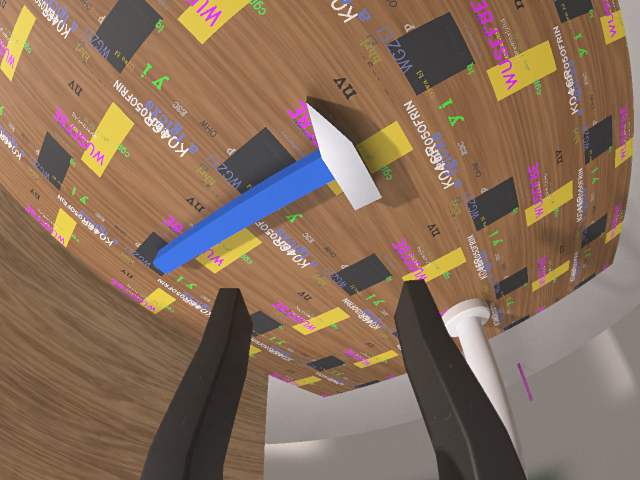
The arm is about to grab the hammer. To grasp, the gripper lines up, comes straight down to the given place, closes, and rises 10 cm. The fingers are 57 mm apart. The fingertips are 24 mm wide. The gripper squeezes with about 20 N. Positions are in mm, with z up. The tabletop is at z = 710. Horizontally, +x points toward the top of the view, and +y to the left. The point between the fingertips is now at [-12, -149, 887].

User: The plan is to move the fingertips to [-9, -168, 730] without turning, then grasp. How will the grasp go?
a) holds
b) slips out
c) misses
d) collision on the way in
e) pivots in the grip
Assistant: a

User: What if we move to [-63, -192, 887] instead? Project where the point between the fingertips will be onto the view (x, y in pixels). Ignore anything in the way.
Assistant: [403, 357]

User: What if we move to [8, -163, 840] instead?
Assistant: [348, 189]
